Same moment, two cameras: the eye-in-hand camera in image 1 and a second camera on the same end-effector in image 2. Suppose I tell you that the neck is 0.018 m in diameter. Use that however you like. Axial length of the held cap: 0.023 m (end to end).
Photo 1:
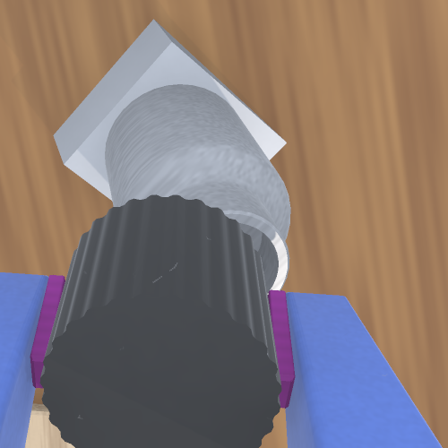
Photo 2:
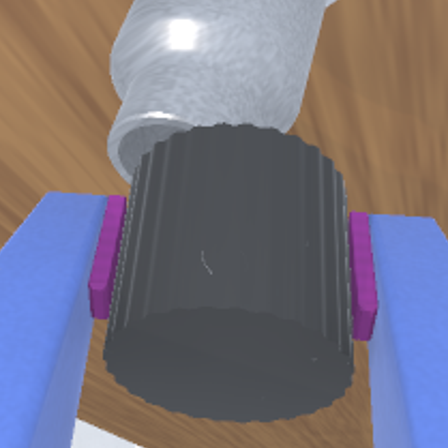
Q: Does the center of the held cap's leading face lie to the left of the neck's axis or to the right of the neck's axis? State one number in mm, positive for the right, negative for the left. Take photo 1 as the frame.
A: -8
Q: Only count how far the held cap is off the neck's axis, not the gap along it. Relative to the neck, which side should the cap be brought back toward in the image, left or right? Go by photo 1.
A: Right
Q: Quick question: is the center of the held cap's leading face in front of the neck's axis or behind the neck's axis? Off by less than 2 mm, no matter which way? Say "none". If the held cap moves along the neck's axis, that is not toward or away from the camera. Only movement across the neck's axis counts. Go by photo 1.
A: in front
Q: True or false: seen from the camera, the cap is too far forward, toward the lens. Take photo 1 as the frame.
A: True
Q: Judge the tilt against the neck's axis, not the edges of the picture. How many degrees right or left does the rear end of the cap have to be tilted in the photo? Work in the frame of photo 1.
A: 10° right.
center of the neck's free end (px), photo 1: x=224, y=270
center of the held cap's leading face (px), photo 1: x=165, y=281
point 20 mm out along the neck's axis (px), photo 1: x=262, y=360
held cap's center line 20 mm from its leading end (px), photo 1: x=159, y=378
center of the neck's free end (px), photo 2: x=174, y=165
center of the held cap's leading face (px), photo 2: x=237, y=194
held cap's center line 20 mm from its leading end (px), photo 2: x=227, y=346
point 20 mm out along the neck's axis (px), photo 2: x=125, y=304
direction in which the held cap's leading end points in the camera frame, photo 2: [0.10, -0.75, 0.65]
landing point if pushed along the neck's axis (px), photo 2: x=241, y=179
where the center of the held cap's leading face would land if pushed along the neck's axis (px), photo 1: x=163, y=272
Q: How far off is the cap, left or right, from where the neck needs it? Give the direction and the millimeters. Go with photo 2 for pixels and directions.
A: 8 mm right
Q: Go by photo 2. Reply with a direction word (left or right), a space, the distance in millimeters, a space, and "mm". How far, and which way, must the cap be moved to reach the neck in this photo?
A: left 8 mm
